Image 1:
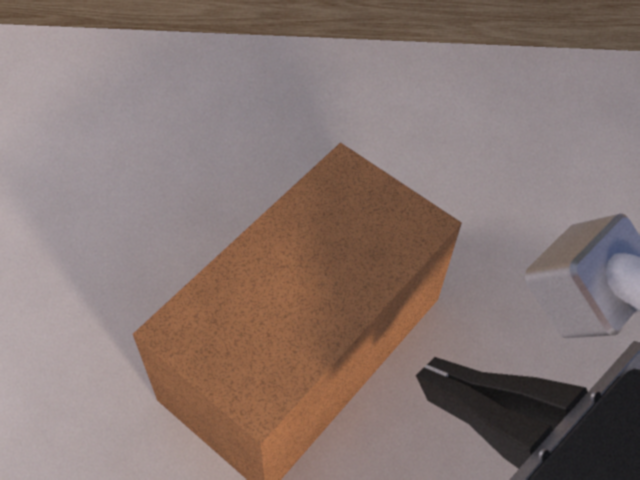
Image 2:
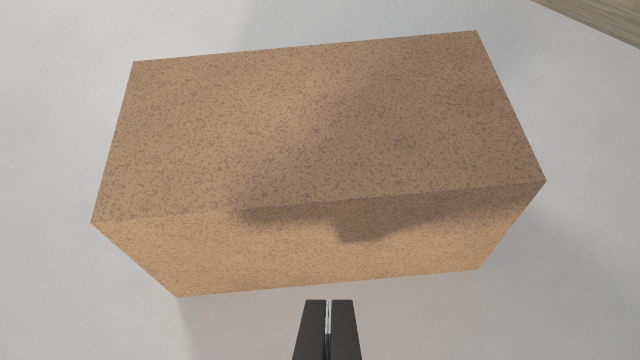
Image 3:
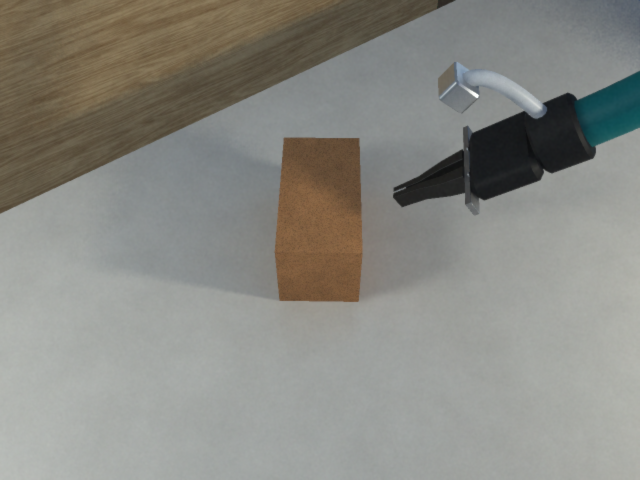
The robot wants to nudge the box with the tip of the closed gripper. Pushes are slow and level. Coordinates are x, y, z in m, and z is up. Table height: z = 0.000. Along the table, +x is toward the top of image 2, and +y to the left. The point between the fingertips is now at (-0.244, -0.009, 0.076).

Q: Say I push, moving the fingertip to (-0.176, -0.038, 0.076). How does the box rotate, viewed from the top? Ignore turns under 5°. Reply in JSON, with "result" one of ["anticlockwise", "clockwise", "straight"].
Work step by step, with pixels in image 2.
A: The push goes from (329, 323) to (398, 145).
In image 2, it goes mostly up.
The center of mass is at (316, 172). Projected to the push's height, it's at (312, 127).
The push's line passes right of the center of mass.
Pushing up, right of the center of mass, turns it counterclockwise.
Answer: {"result": "anticlockwise"}

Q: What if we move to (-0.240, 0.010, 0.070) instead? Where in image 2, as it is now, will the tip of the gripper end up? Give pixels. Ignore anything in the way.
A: (270, 317)

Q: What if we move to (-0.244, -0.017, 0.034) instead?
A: (351, 349)

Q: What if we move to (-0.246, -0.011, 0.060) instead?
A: (336, 340)

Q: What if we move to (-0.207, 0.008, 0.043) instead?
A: (290, 252)
